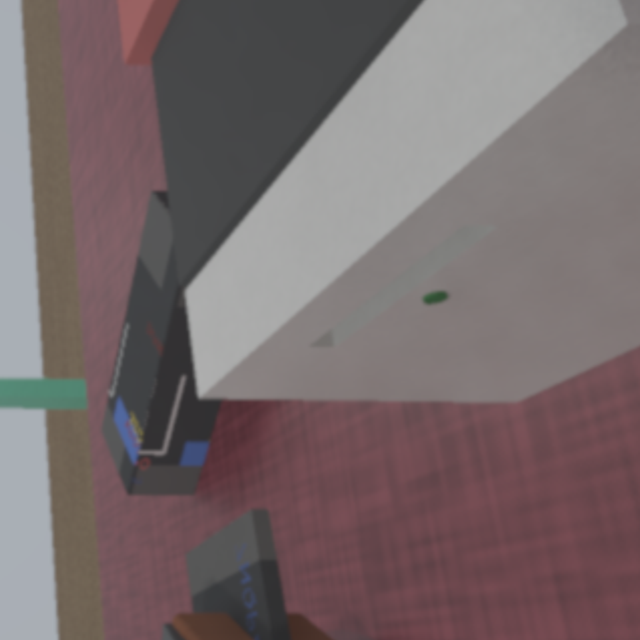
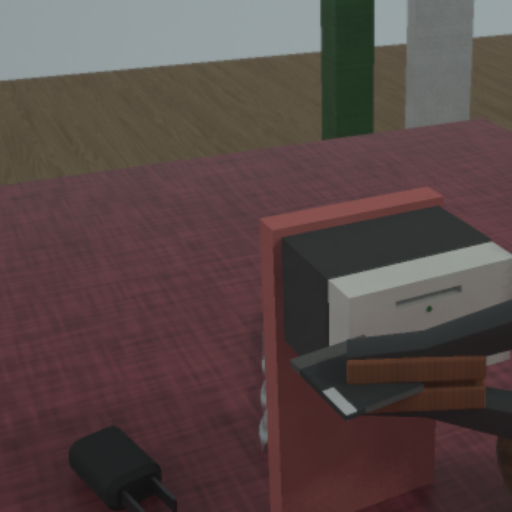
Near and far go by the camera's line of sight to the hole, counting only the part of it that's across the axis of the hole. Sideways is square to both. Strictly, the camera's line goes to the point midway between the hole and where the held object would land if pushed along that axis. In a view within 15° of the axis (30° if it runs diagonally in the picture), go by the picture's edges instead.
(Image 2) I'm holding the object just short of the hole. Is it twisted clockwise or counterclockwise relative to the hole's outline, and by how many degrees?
Counterclockwise, 2 degrees.
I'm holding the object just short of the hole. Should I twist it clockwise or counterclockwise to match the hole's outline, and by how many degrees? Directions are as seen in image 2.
Clockwise, 2 degrees.
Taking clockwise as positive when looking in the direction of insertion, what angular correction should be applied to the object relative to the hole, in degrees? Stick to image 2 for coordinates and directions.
2°
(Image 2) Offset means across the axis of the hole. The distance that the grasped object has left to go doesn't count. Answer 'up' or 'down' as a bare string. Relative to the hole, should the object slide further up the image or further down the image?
up
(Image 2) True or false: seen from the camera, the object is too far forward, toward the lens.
True
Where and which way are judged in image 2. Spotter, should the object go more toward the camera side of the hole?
No
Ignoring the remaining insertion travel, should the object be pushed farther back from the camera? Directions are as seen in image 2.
Yes.
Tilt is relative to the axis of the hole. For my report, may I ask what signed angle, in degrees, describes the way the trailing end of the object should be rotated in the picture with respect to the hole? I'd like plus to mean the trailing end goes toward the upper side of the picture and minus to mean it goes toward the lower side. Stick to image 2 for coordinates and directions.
-2°
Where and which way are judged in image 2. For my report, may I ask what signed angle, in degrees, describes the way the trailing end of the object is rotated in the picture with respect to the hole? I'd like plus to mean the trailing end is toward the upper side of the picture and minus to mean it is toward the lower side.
+2°
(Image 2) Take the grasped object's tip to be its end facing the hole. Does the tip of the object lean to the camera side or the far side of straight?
It leans to the camera side, by 2°.
